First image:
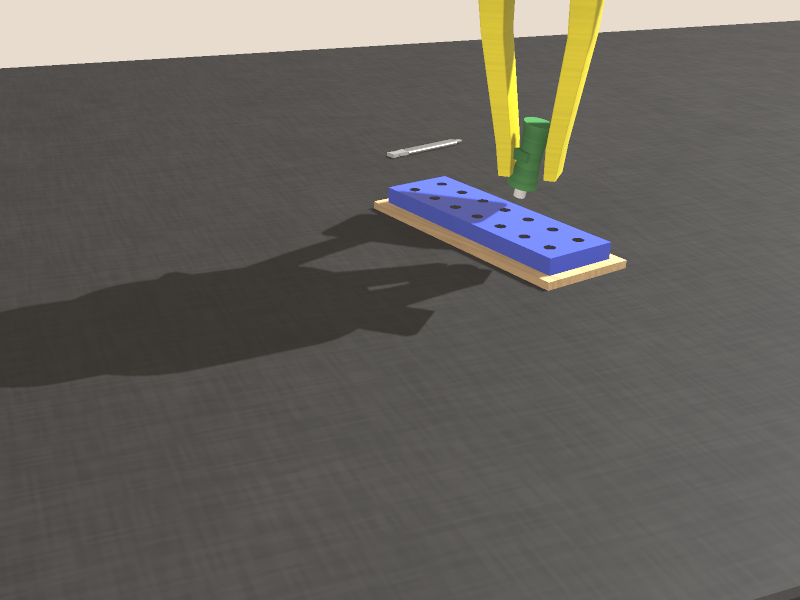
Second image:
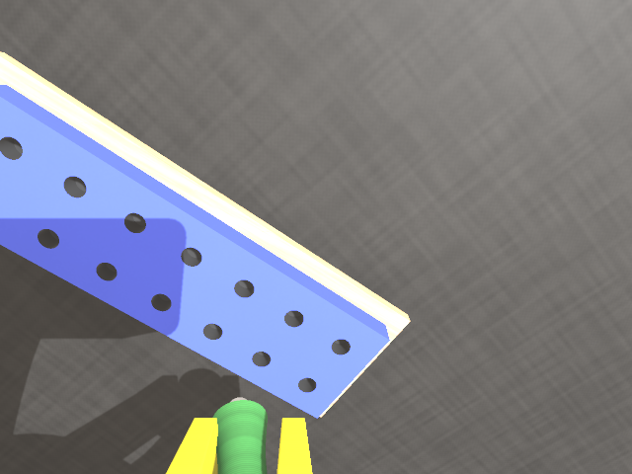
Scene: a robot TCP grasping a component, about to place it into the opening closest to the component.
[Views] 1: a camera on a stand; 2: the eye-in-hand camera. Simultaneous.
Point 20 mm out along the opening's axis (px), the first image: (526, 198)

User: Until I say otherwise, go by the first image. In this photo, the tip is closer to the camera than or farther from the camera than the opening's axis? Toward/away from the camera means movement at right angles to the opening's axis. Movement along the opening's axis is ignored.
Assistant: Farther

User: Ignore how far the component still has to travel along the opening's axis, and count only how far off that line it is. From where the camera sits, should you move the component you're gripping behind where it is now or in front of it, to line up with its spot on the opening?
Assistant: In front
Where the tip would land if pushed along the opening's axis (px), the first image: (516, 235)
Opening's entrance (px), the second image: (261, 359)
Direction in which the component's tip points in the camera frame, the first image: [-0.20, 0.86, 0.47]
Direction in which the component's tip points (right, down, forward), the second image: [-0.20, -0.39, 0.90]
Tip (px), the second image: (238, 405)
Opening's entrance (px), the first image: (524, 236)
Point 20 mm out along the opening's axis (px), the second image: (253, 403)
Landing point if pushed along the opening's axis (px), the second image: (249, 359)
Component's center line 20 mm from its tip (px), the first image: (529, 159)

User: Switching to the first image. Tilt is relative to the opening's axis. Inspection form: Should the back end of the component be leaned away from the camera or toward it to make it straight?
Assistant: The back end should be leaned 4° away from the camera.
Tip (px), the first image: (519, 196)
